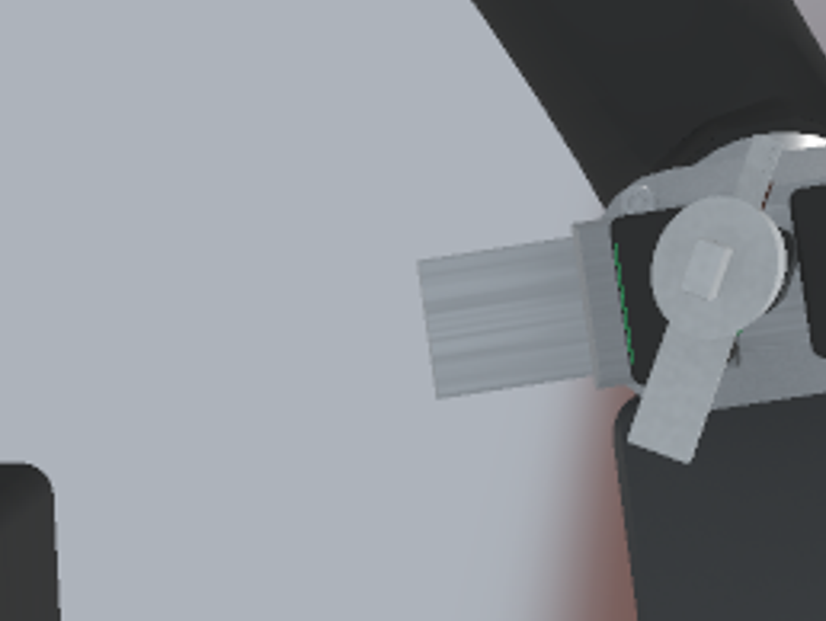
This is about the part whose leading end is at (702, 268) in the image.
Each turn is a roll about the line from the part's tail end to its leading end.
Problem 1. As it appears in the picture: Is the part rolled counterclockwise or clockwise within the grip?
Clockwise
